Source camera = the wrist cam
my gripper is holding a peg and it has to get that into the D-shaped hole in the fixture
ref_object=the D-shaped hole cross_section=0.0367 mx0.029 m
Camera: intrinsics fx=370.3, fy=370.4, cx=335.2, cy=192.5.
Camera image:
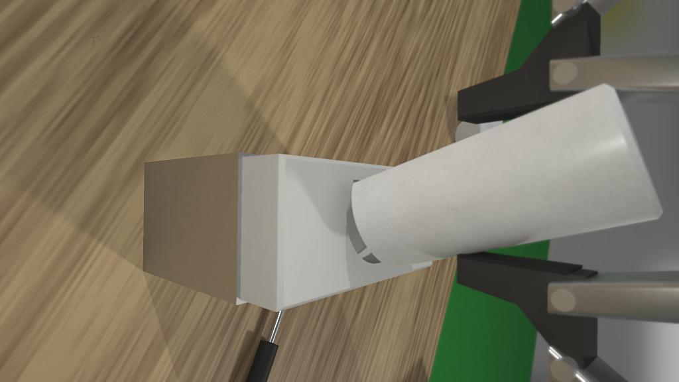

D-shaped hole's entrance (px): (379, 211)
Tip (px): (384, 213)
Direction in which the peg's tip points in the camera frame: [-0.72, 0.28, 0.64]
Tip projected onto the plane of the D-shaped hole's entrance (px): (370, 213)

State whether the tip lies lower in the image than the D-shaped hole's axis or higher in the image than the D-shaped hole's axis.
Lower

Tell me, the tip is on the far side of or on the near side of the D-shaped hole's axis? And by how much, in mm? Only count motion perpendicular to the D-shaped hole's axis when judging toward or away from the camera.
Near side, 5.0 mm

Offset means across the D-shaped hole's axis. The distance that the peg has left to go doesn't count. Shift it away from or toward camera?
Away

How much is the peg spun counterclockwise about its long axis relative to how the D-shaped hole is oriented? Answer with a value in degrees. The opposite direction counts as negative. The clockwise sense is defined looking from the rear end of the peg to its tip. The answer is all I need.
+1.2

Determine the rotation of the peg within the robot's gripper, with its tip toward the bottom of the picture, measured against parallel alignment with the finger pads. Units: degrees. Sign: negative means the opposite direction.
+16.9

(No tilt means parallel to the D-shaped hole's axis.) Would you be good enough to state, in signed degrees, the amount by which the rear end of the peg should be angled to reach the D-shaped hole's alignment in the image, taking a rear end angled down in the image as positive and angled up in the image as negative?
+16.8°

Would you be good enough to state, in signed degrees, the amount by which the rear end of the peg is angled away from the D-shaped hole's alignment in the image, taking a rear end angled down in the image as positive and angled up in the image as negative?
-16.8°

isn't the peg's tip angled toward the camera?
no

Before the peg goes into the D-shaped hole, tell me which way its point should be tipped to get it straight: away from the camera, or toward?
Toward
